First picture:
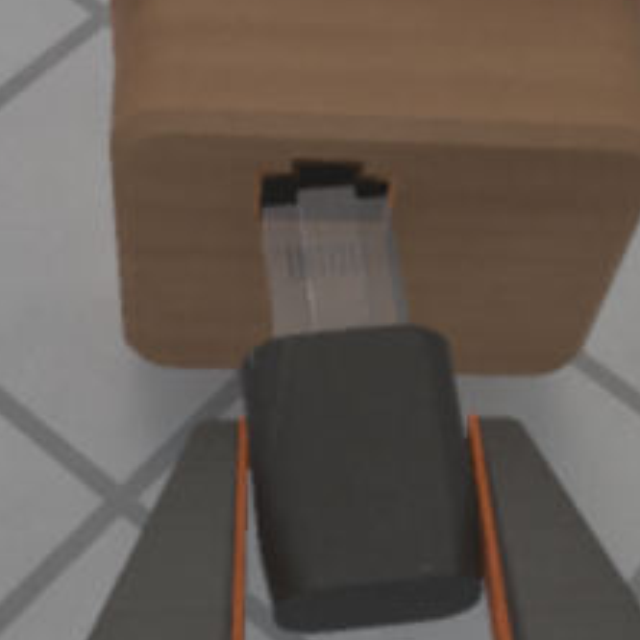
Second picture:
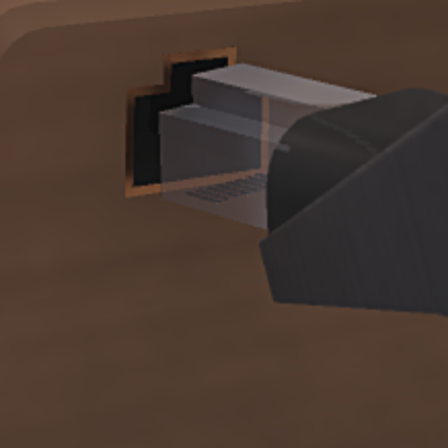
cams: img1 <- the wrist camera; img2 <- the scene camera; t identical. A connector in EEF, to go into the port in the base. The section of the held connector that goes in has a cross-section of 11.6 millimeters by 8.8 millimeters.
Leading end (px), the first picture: [324, 221]
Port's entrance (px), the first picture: [323, 200]
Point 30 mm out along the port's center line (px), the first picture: [329, 490]
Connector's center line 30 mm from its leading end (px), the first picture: [366, 514]
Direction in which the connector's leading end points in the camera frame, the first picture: [-0.13, -0.88, 0.46]
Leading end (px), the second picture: [217, 139]
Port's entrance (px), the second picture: [198, 133]
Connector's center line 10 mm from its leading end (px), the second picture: [308, 164]
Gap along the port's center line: 2 mm
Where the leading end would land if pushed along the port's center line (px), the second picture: [199, 134]
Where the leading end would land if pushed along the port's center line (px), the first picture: [324, 201]

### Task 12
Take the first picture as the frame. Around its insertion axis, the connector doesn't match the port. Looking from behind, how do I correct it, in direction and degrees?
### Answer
Clockwise by 4°

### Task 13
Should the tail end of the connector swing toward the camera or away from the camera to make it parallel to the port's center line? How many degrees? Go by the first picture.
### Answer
0°

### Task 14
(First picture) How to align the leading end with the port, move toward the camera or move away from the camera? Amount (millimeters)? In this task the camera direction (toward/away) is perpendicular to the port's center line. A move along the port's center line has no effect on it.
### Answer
0 mm

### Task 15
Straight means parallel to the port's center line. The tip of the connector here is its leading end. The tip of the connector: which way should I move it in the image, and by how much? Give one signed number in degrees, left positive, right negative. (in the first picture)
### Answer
-6°

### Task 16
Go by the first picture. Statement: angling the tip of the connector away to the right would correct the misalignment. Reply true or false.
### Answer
true
